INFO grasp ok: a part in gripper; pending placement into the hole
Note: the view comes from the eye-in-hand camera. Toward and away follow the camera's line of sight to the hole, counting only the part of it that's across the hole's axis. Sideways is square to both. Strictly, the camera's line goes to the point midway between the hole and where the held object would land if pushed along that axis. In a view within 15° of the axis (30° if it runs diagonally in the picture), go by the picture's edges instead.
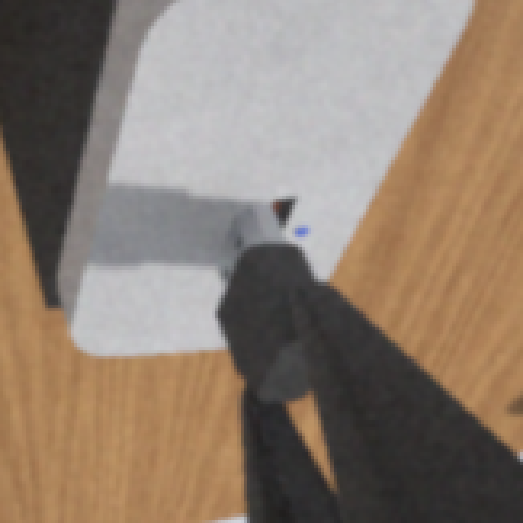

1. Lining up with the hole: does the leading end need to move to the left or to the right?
Right
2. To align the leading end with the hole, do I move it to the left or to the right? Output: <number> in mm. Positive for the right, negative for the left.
+3.7
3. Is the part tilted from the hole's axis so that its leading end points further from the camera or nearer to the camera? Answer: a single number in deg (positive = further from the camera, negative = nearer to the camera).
+6
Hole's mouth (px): (265, 233)
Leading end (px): (239, 240)
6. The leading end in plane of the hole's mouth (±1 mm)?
Yes
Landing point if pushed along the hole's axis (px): (237, 236)
